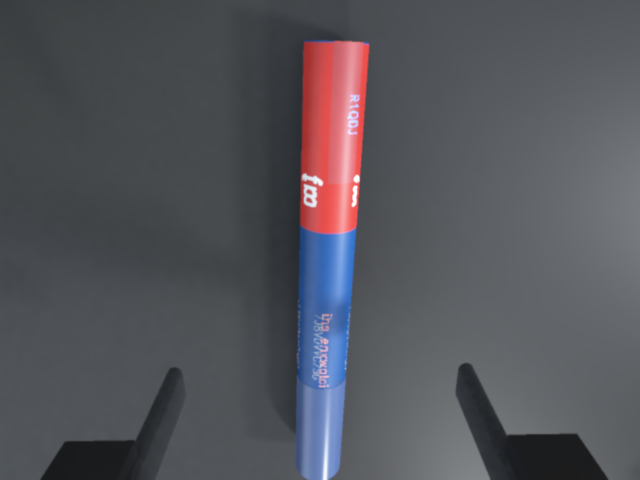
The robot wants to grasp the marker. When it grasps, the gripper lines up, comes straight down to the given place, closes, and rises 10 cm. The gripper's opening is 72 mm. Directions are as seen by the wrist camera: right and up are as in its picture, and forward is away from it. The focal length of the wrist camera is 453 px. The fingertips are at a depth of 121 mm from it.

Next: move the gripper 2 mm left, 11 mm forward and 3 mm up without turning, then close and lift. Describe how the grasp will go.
The fingers miss it, and close on air.

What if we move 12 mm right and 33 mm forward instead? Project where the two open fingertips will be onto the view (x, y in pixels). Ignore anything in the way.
(250, 351) and (462, 348)

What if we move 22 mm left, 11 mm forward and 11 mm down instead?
(121, 409) and (369, 405)
